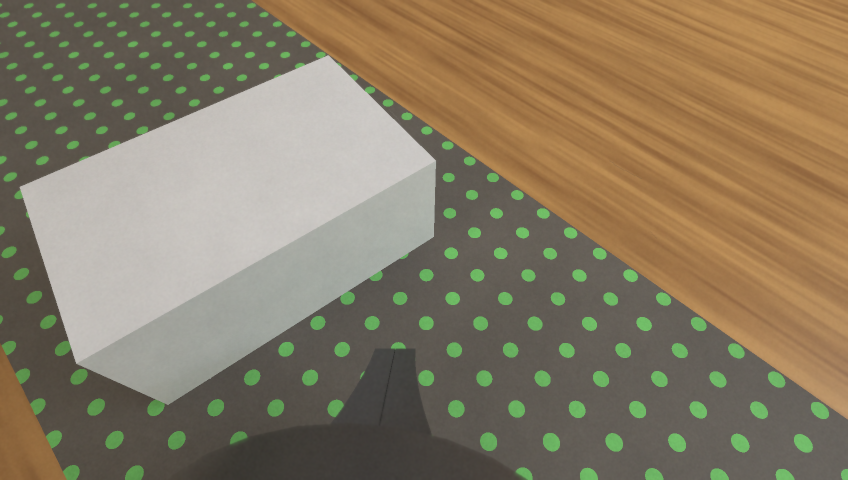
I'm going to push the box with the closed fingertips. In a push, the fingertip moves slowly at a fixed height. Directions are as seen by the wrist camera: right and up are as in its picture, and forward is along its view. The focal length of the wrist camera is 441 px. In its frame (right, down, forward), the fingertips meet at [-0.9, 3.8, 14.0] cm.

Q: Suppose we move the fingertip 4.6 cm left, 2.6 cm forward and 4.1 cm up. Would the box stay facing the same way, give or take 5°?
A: Yes.

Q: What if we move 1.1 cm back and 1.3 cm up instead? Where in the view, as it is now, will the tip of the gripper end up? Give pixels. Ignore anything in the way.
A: [393, 324]

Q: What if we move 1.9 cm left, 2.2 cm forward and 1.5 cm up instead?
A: [346, 303]
